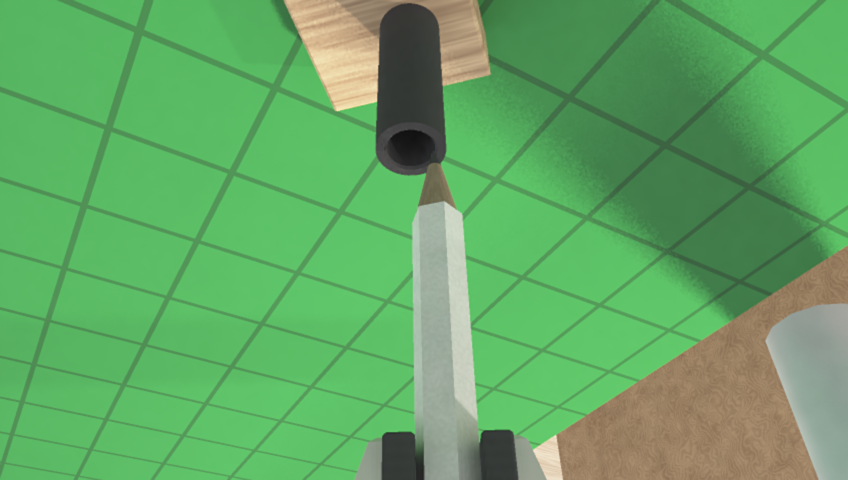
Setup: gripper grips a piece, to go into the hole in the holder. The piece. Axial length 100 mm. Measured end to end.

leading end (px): (434, 152)
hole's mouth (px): (410, 150)
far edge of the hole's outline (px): (411, 167)
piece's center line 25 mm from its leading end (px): (437, 235)
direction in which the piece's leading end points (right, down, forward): [-0.02, -0.75, 0.66]
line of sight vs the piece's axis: 42°
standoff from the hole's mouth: 0.0015 m
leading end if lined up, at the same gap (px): (410, 154)
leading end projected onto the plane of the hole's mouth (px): (433, 148)
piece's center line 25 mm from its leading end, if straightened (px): (437, 235)
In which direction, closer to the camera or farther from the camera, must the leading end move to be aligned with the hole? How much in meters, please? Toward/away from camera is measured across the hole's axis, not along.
0.0003 m farther
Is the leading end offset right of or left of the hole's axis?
right
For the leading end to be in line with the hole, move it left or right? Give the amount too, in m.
0.0053 m left
